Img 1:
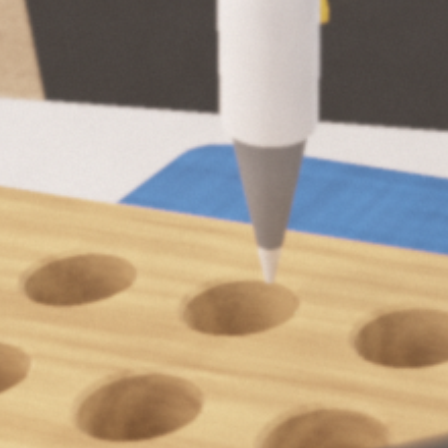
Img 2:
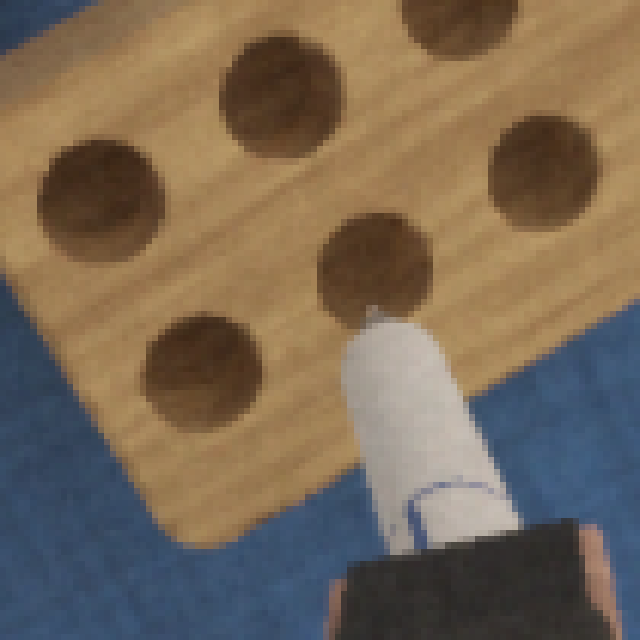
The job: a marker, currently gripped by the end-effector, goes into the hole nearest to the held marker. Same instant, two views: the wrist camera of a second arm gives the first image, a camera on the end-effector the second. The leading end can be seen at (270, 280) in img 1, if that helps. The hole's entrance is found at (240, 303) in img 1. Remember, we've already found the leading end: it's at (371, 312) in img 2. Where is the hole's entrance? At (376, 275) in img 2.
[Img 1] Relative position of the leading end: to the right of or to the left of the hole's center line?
right
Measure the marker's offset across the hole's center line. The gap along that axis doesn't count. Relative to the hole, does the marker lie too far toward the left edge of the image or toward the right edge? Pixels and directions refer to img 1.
It lies too far toward the right edge.
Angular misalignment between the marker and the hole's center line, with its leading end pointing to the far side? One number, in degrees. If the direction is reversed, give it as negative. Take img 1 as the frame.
7
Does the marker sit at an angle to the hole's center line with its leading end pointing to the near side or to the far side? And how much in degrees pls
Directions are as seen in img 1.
7° to the far side
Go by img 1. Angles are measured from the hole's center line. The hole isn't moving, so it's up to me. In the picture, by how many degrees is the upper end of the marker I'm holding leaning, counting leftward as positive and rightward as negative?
-6°
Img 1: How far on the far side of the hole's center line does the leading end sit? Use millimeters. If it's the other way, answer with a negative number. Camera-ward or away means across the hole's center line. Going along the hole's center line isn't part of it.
1
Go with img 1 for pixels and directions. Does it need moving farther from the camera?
No.
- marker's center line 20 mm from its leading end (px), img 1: (269, 159)
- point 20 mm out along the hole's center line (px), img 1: (222, 177)
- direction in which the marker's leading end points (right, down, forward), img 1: [-0.09, 0.76, 0.64]
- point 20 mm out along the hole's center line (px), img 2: (417, 310)
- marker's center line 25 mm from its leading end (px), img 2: (391, 368)
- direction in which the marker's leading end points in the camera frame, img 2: [-0.10, -0.32, 0.94]
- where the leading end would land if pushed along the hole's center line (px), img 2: (366, 307)
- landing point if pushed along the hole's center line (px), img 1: (272, 296)
